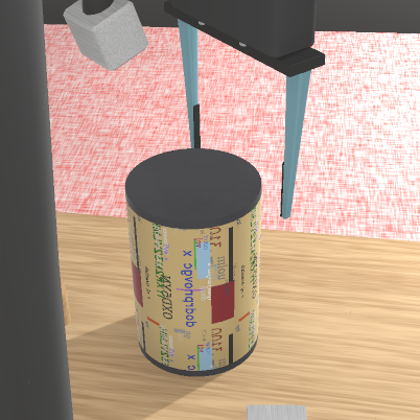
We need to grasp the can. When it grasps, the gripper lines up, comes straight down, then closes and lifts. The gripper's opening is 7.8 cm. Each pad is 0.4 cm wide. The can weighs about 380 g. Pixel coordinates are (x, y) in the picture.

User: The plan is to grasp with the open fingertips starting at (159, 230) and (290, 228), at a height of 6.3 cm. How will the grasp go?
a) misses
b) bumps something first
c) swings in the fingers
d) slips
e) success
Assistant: b
